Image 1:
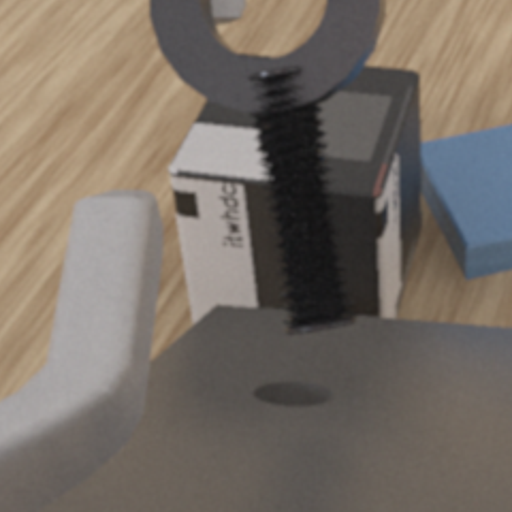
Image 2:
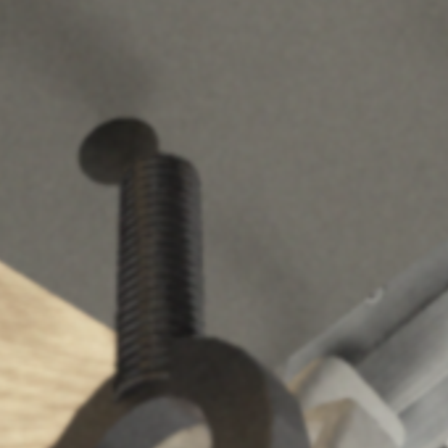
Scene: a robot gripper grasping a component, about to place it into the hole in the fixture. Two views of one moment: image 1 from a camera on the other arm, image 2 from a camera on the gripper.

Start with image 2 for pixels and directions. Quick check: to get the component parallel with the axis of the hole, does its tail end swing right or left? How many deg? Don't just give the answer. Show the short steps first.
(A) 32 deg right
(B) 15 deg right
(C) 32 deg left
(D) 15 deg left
Tip at (159, 181)
30 mm back along its center line: (160, 376)
If it were straight, that would be at (236, 360)
The difference has a component of 77.2 px left
At about 9.63 px/mm, that's 77.2 / 9.63 = 8.0 mm
Its tail end leans asin(8.0 / 30) = 15° that way, so its tip points right
=> B
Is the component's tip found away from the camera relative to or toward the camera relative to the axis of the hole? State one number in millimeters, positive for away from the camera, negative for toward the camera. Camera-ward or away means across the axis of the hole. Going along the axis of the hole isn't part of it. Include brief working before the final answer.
Image 2: tip at (159, 181), hole at (119, 152)
Image 1: tip at (321, 328), hole at (293, 393)
Let g be the gap along the axis, d the offset away from image 2's camera, and s the offset to the right in image 2
s ≈ 3.2 mm
In image 2 it looks 5.0 mm out along the axis: 0.64 g + 0.77 d - 0.01 s = 5.0
In image 1 it looks 8.4 mm out along the axis: 0.96 g - 0.25 d - 0.17 s = 8.4
Solving: g = 9.1 mm, d = -1.0 mm
=> -1.0
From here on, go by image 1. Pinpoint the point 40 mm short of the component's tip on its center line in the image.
(272, 26)
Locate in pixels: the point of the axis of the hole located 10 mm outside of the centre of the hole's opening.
(296, 318)
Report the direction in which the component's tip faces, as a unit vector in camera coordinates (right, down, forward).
[0.17, 0.98, -0.10]
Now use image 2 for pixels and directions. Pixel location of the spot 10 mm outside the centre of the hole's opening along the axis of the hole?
(139, 202)
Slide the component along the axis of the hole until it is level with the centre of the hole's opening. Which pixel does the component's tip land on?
(140, 135)
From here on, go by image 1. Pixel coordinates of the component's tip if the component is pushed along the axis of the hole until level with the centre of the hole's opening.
(318, 396)
